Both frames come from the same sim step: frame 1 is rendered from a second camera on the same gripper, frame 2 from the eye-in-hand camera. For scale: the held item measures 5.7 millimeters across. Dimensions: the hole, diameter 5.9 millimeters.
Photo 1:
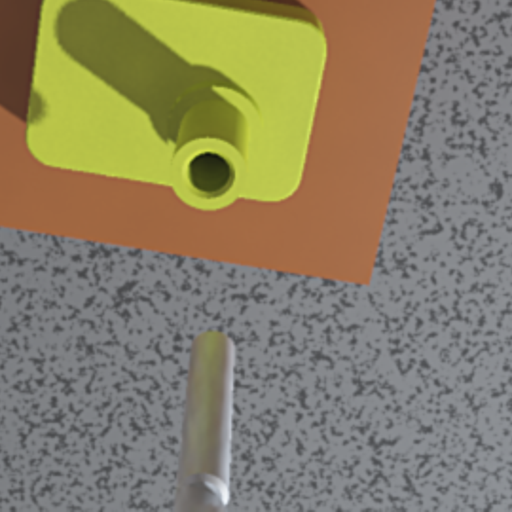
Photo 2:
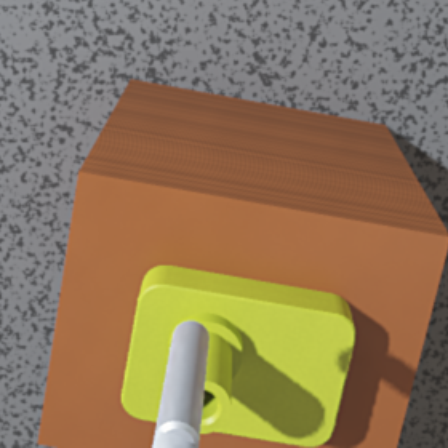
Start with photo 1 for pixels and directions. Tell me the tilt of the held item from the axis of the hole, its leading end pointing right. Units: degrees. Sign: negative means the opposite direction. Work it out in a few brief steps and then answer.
Leading end at (212, 346)
20 mm back along its center line: (204, 452)
If it were straight, that would be at (202, 447)
The difference has a component of 2.4 px right
At about 8.95 px/mm, that's 2.4 / 8.95 = 0.3 mm
Its tail end leans asin(0.3 / 20) = 1° that way, so its leading end points left
So: -1

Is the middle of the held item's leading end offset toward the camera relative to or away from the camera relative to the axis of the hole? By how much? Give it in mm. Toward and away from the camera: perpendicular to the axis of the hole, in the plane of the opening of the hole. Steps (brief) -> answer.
Photo 1: leading end at (212, 346), hole at (208, 174)
Photo 2: leading end at (191, 335), hole at (200, 407)
Let g be the gap along the axis, d the offset away from photo 1's camera, and s the offset to the right in photo 1
s ≈ 3.3 mm
In photo 1 it looks 22.2 mm out along the axis: 0.4 g + 0.92 d - 0.03 s = 22.2
In photo 2 it looks -10.2 mm out along the axis: 0.57 g - 0.82 d - 0.04 s = -10.2
Solving: g = 10.6 mm, d = 19.6 mm
So: 19.6 mm away
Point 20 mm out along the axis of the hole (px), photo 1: (198, 241)
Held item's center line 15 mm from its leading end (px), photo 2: (183, 390)
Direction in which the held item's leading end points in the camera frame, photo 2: [0.01, -0.18, 0.98]
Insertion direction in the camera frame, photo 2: [0.00, -0.22, 0.98]
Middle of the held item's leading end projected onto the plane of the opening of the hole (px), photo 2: (195, 302)
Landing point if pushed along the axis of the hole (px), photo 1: (216, 304)

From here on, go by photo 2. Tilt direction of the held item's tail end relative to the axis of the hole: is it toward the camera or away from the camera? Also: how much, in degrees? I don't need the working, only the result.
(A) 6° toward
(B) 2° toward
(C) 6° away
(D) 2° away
B
